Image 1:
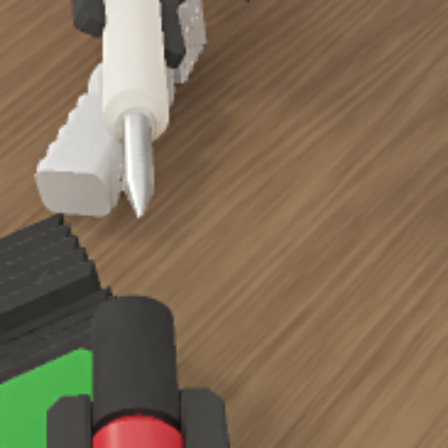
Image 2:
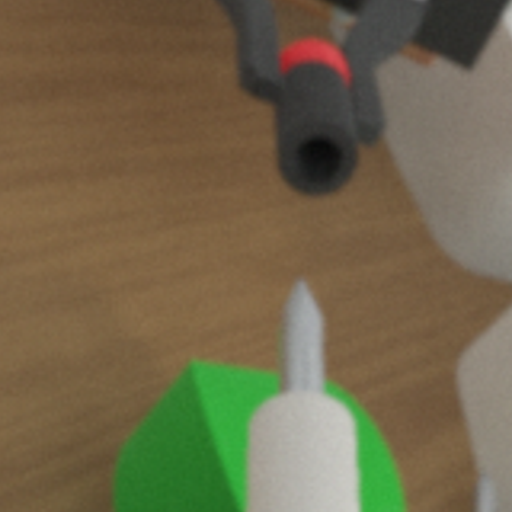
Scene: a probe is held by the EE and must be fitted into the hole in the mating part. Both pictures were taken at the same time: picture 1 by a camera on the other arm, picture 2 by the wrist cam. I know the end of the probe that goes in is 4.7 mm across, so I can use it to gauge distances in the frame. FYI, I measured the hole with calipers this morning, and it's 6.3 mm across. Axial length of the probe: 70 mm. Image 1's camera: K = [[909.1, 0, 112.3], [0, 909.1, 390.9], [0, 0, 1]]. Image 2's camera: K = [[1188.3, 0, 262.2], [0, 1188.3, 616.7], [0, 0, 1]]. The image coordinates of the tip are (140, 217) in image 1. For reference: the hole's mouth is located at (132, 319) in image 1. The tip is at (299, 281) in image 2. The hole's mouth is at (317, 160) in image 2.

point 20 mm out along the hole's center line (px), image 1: (128, 207)
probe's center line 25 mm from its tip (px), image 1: (135, 116)
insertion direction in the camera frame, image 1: [0.01, 0.82, -0.57]
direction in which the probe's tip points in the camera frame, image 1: [0.01, 0.78, -0.63]
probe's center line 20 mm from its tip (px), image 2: (301, 400)
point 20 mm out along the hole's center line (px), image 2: (327, 247)
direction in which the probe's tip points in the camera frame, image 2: [0.01, -0.80, 0.60]
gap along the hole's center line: 22.1 mm
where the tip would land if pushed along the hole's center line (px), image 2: (292, 183)
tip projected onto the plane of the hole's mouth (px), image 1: (145, 339)
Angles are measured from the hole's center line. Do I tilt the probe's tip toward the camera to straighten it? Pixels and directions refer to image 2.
No.
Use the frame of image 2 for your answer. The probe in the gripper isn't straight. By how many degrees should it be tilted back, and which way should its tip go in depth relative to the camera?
4°, tip away from the camera
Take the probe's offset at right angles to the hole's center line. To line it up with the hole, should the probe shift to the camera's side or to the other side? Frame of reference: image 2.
the camera's side
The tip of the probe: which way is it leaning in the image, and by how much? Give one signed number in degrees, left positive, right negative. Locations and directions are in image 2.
-2°
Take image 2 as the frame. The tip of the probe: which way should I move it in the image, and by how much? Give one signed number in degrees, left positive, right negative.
2°
